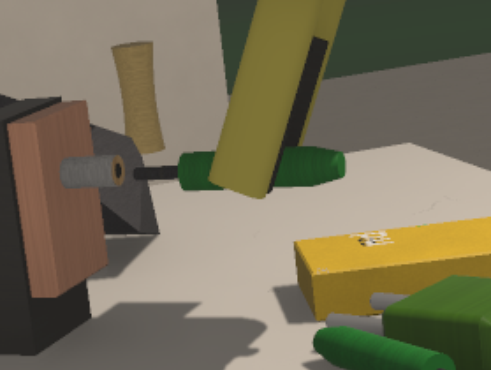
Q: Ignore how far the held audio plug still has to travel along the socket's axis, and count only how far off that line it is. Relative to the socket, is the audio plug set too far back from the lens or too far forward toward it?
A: Too far forward toward the lens, 2.4 mm.

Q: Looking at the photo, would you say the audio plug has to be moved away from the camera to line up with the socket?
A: Yes

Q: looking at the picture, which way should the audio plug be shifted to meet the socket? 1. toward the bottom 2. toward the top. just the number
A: 2
